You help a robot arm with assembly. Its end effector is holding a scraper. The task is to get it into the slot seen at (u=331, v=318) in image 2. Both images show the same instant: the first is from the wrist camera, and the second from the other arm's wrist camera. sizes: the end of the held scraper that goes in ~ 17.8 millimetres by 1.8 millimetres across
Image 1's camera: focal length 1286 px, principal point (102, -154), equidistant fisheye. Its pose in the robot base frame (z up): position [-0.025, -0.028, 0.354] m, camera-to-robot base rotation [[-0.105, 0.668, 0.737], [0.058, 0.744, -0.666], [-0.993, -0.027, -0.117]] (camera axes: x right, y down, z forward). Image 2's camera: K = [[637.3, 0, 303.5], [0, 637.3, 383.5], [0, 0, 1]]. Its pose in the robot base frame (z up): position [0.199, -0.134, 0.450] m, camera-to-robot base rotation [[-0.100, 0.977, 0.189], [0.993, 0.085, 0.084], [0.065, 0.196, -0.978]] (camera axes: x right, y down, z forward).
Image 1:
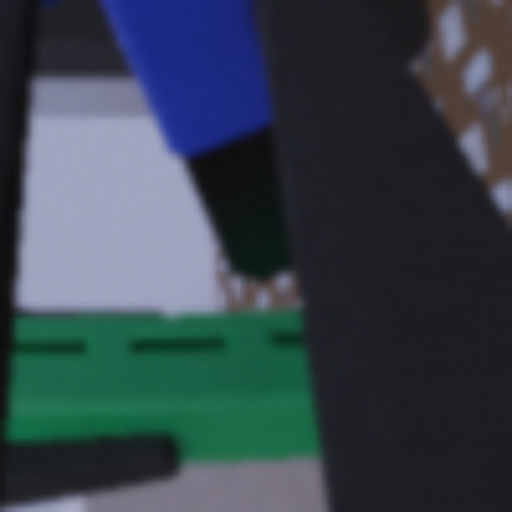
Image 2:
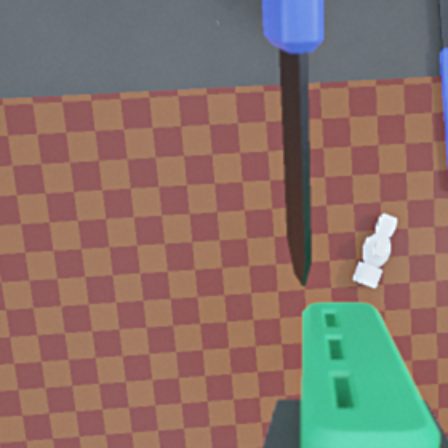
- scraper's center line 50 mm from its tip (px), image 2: (292, 56)
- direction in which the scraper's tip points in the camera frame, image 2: [0.02, 0.84, 0.55]
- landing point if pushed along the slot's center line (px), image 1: (276, 302)
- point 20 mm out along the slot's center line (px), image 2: (332, 242)
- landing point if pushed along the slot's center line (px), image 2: (299, 325)
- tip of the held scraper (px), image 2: (299, 279)
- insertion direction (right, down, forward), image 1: [0.04, 0.74, 0.67]
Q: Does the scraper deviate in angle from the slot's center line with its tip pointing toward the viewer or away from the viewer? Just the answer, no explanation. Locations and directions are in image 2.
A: away
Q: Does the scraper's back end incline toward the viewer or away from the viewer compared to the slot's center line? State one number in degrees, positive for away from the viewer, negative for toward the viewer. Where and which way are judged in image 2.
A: -14
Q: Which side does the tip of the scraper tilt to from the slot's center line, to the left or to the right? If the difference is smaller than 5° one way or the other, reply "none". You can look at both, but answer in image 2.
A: none
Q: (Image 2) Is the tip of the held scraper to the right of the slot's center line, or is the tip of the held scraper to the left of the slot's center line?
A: left
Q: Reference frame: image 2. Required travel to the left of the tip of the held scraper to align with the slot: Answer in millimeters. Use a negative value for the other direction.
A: -8
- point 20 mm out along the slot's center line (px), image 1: (331, 289)
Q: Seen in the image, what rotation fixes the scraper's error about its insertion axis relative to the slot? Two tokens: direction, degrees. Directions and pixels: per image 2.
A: clockwise 15
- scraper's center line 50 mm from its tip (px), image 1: (227, 131)
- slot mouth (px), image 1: (321, 335)
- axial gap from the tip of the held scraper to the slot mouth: 12 mm
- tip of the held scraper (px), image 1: (280, 274)
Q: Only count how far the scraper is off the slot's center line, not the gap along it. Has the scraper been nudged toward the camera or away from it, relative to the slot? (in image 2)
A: Toward it
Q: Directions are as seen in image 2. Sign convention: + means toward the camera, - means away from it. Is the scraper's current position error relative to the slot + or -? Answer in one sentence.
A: The error is +.
